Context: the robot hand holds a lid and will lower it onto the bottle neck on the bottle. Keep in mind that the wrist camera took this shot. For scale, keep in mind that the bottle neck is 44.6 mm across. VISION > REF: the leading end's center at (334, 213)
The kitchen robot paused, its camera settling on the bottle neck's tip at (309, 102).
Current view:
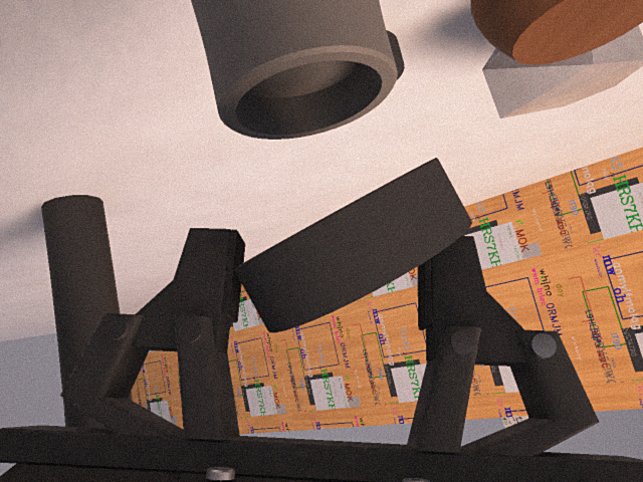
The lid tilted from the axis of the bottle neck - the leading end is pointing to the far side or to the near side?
Near side
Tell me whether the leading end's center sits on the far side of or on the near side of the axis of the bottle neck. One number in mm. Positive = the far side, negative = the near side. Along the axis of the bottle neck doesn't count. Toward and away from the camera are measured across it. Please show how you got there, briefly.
Leading end at (334, 213), bottle neck at (309, 102)
Gap along the axis ≈ 30.0 mm
Pushed straight on, it lands at (305, 90)
Its miss has a component of 12.5 px to the near side
Scale that way ≈ 1.88 px/mm
Offset = 12.5 / 1.88 = 6.6 mm
Answer: -6.6
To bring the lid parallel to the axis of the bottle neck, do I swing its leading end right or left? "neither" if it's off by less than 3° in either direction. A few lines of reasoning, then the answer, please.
Leading end at (334, 213)
10 mm back along its center line: (355, 253)
If it were straight, that would be at (344, 257)
The difference has a component of 12.0 px right
At about 4.53 px/mm, that's 12.0 / 4.53 = 2.6 mm
Its back end leans asin(2.6 / 10) = 15° that way, so its leading end points left
Answer: Right
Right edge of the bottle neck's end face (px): (394, 81)
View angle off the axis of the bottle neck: 65°
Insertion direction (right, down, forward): [-0.22, -0.96, 0.16]
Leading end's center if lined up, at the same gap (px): (337, 219)
